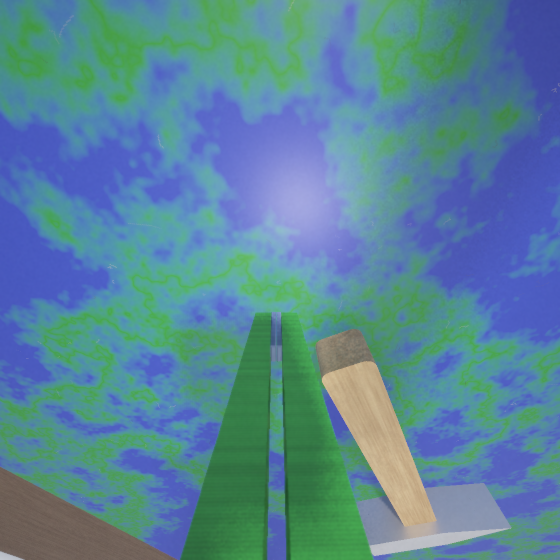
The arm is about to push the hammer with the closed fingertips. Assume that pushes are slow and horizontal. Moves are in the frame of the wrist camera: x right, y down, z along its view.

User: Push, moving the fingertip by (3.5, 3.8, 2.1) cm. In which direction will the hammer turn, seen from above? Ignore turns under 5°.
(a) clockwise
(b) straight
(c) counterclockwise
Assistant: b

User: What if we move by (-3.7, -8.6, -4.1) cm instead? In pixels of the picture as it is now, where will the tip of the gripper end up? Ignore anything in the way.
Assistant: (145, 42)

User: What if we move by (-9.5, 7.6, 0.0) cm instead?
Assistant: (68, 485)

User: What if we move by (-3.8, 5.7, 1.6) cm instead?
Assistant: (203, 422)
